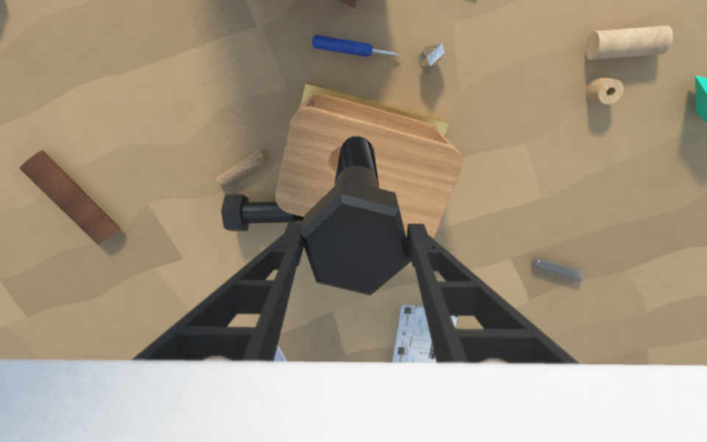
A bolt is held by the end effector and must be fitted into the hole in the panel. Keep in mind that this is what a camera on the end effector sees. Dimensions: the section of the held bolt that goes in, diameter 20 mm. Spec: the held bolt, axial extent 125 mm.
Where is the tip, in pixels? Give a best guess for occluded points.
(356, 152)
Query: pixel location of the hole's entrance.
(346, 163)
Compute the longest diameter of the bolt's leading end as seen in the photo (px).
31
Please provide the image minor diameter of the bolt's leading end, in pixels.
31
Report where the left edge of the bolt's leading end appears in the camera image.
(341, 152)
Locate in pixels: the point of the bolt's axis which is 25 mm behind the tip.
(356, 163)
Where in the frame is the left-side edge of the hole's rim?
(330, 163)
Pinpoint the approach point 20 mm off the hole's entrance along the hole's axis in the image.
(345, 172)
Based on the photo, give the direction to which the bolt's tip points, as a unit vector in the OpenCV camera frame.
[0.01, -0.39, 0.92]
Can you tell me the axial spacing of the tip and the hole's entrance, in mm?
21.8
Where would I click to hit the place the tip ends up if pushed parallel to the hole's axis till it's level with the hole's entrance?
(357, 144)
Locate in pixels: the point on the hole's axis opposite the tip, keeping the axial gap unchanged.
(345, 173)
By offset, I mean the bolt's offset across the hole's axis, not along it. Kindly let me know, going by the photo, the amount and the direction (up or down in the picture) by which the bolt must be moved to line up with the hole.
Down, 12.7 mm
